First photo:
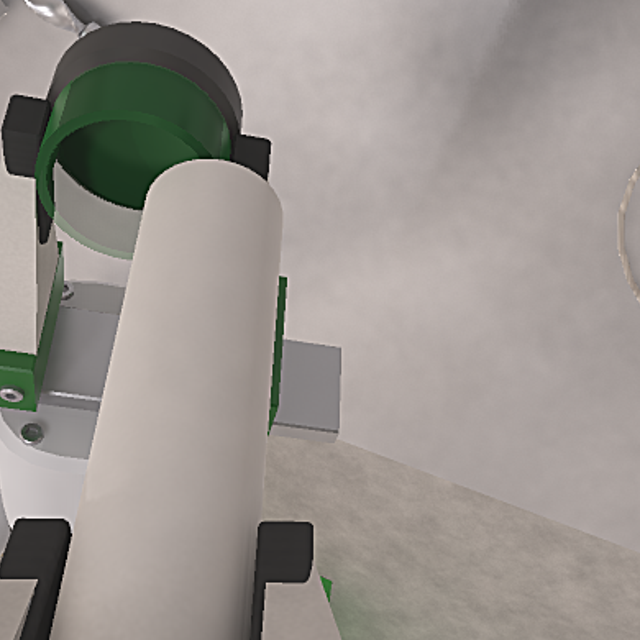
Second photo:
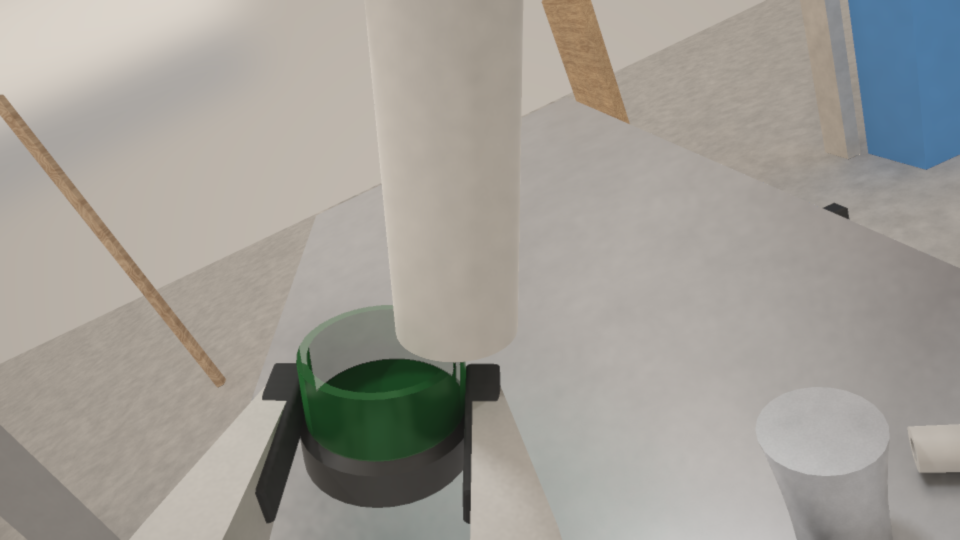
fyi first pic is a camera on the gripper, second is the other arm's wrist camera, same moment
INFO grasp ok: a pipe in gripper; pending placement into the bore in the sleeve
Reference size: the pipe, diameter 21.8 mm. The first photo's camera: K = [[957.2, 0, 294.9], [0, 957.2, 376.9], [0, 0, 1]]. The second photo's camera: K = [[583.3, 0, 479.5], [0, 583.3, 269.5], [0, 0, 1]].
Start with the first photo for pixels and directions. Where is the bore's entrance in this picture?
(130, 191)
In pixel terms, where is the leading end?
(214, 215)
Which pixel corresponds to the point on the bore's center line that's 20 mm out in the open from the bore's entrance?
(112, 278)
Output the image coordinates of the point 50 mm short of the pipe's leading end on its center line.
(176, 478)
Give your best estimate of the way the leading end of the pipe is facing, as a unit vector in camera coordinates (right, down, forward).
[0.04, -0.76, 0.65]
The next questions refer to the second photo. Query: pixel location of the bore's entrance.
(382, 346)
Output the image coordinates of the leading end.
(456, 326)
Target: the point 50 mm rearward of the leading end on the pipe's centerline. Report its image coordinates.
(445, 24)
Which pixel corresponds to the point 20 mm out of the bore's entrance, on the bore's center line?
(373, 245)
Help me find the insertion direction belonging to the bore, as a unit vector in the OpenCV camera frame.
[0.00, 0.89, 0.45]
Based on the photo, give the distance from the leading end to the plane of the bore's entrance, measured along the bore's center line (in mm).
3.7 mm
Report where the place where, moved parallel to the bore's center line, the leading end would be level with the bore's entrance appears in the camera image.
(457, 343)
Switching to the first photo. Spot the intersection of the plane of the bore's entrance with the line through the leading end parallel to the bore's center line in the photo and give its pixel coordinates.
(215, 200)
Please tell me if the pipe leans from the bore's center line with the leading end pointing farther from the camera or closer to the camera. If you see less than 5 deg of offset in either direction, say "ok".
ok
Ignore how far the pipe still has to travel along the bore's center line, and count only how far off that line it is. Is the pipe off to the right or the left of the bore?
It's off to the right.
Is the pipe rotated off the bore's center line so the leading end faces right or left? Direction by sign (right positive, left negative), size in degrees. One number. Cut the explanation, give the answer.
1
